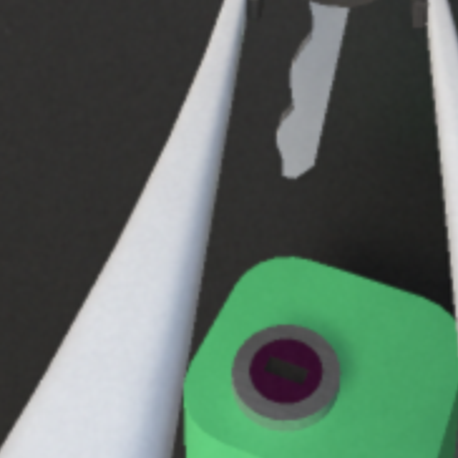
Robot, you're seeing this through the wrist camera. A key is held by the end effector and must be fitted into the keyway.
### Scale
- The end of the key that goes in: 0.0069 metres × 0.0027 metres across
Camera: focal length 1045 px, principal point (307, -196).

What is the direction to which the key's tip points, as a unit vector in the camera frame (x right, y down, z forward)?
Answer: [-0.18, 0.93, 0.31]

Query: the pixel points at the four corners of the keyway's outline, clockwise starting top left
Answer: (270, 356), (308, 370), (302, 385), (263, 370)

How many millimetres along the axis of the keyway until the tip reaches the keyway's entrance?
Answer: 42 mm

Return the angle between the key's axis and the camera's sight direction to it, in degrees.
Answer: 53°

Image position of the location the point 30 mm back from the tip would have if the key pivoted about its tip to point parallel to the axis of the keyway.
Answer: (292, 15)

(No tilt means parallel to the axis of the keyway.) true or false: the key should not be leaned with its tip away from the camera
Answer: false

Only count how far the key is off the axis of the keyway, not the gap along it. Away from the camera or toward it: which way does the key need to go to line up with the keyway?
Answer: toward

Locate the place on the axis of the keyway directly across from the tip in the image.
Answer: (289, 182)

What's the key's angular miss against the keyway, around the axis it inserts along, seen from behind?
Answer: 19 degrees counterclockwise

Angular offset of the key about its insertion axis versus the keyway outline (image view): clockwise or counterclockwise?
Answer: counterclockwise

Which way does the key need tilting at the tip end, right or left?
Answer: Right

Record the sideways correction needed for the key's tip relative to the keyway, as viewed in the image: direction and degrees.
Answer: Right, 9°

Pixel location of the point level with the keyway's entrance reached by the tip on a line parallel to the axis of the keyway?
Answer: (285, 357)

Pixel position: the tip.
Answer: (289, 171)

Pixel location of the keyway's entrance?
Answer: (286, 370)
